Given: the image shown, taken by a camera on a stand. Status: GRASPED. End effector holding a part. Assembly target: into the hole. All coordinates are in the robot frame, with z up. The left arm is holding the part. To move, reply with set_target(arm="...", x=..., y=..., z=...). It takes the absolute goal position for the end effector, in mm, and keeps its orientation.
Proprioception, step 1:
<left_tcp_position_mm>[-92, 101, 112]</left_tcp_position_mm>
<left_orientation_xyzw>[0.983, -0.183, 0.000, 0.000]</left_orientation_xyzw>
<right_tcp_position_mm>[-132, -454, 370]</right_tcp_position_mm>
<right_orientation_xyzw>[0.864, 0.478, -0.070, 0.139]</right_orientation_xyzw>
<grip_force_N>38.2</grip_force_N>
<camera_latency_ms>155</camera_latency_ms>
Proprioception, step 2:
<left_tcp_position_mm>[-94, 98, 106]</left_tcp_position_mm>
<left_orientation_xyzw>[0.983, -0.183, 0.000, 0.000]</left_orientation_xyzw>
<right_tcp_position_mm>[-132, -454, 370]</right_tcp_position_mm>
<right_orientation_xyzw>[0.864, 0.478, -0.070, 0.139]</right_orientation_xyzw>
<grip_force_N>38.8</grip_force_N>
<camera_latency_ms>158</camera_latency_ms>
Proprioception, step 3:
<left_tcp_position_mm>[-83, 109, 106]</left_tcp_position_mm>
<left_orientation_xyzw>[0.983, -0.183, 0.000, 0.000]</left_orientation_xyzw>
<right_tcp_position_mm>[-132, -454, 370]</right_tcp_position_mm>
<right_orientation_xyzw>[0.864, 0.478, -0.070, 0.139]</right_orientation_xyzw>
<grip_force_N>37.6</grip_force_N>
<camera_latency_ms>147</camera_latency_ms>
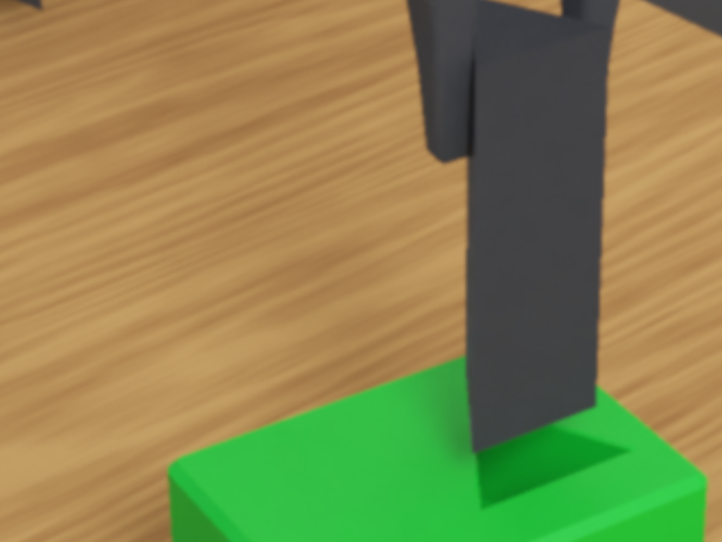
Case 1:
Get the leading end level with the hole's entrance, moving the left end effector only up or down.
set_target(arm="left", x=-83, y=109, z=98)
